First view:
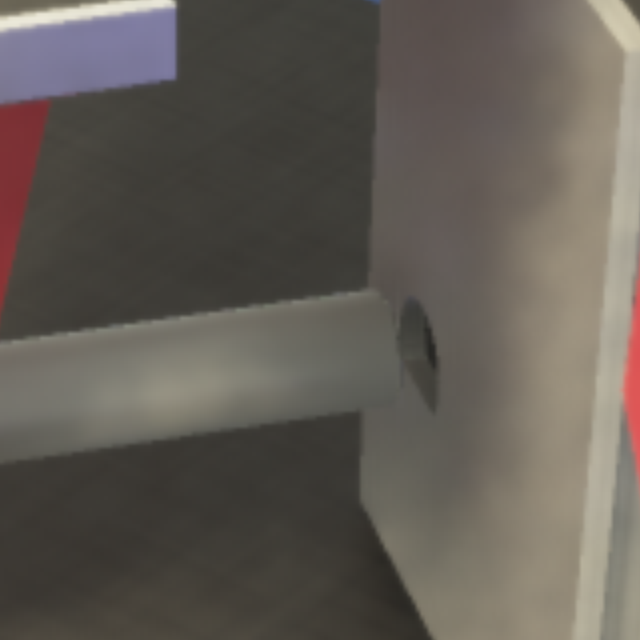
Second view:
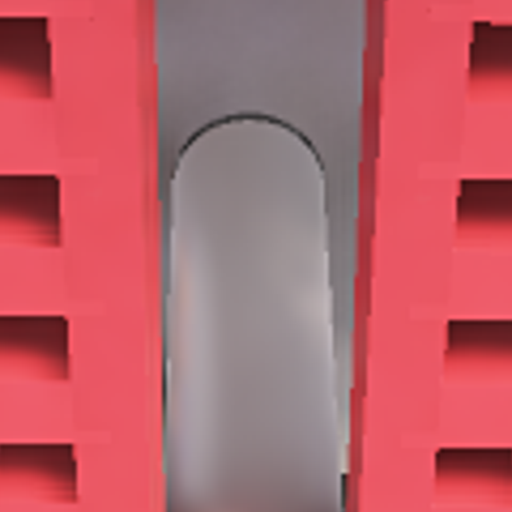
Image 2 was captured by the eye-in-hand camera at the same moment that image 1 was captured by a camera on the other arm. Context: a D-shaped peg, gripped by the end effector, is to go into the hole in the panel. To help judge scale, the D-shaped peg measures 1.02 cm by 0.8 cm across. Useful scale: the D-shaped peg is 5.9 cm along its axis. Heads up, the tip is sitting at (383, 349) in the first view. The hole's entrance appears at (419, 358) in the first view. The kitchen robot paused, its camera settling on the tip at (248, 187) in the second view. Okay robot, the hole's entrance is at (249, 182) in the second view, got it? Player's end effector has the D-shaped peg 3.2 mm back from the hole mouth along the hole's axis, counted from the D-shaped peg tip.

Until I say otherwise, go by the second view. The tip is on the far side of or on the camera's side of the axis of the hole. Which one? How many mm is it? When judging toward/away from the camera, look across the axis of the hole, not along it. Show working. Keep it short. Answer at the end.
The second view: tip at (248, 187), hole at (249, 182)
The first view: tip at (383, 349), hole at (419, 358)
Let g be the gap along the axis, d the offset away from the second view's camera, and s the offset to the right in the second view
s ≈ 0.0 mm
In the second view it looks 0.3 mm out along the axis: 0.5 g + 0.87 d = 0.3
In the first view it looks 2.8 mm out along the axis: 0.96 g + 0.17 d - 0.22 s = 2.8
Solving: g = 3.2 mm, d = -1.5 mm
Answer: 1.5 mm to the camera's side

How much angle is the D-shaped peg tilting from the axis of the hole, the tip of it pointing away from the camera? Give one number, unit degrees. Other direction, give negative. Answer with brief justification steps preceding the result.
Tip at (248, 187)
30 mm back along its center line: (251, 440)
If it were straight, that would be at (244, 448)
The difference has a component of 8.7 px towards the camera
At about 14.03 px/mm, that's 8.7 / 14.03 = 0.6 mm
Its tail end leans asin(0.6 / 30) = 1° that way, so its tip points away from the camera
Answer: 1
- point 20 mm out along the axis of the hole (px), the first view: (190, 393)
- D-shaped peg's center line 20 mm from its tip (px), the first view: (154, 382)
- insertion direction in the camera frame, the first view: [0.98, -0.16, 0.14]
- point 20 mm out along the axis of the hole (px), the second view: (246, 345)
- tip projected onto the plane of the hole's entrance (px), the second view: (248, 163)
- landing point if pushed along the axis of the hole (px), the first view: (420, 343)
